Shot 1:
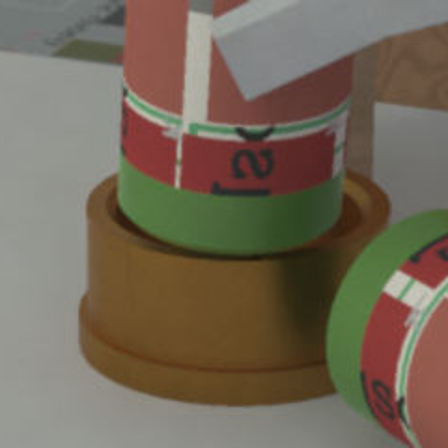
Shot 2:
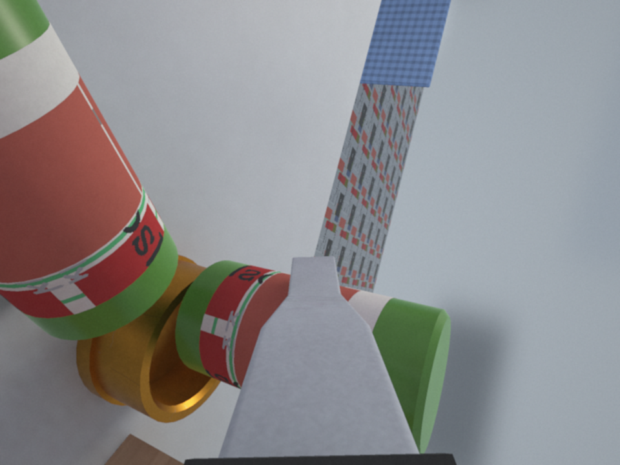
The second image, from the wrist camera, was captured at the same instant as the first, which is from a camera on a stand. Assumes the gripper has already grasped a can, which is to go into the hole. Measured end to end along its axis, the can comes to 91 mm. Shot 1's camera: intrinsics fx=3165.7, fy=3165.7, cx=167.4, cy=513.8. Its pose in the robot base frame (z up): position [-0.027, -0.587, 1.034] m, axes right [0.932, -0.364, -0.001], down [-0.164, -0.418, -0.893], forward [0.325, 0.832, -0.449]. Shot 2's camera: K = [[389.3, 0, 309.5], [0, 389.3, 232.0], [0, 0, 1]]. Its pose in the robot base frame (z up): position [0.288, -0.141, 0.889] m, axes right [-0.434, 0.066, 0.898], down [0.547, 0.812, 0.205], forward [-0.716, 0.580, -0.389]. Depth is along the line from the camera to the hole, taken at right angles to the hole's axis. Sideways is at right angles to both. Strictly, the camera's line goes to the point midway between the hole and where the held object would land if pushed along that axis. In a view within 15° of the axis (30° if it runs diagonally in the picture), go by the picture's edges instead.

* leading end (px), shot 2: (214, 313)
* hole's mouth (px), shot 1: (238, 203)
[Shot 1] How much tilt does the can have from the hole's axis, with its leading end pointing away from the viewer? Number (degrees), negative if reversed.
4.0
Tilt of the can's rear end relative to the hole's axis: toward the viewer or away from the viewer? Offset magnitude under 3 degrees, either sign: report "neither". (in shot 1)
toward
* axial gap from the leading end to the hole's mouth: 4.8 mm
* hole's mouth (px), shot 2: (200, 345)
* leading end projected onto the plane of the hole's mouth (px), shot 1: (228, 231)
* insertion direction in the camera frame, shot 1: [0.00, 0.89, 0.45]
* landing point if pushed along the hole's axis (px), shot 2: (205, 310)
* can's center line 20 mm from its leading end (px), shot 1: (234, 120)
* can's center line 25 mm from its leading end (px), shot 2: (263, 328)
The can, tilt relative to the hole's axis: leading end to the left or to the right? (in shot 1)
left
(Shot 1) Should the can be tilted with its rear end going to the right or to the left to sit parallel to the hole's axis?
left
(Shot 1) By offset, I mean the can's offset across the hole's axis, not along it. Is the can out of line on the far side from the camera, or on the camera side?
On the camera side, 15.8 mm.
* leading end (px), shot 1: (229, 209)
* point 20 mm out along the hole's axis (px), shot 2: (239, 360)
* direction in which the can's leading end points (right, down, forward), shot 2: [-0.88, -0.15, 0.45]
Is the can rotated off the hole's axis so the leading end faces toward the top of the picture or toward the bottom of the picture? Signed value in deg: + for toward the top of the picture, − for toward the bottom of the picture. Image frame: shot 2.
-1.5
